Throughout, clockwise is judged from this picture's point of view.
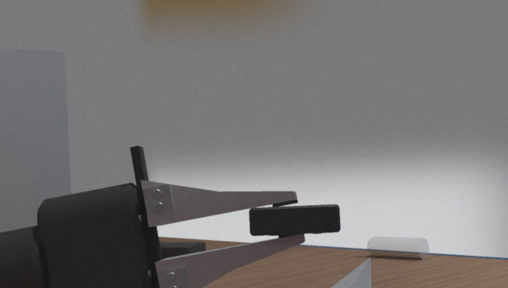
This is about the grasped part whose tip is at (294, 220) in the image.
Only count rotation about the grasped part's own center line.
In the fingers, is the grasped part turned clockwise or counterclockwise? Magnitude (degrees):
clockwise, 8°

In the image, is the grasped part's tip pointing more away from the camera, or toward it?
toward

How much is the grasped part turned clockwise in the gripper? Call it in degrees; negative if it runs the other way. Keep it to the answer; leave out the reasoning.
+8
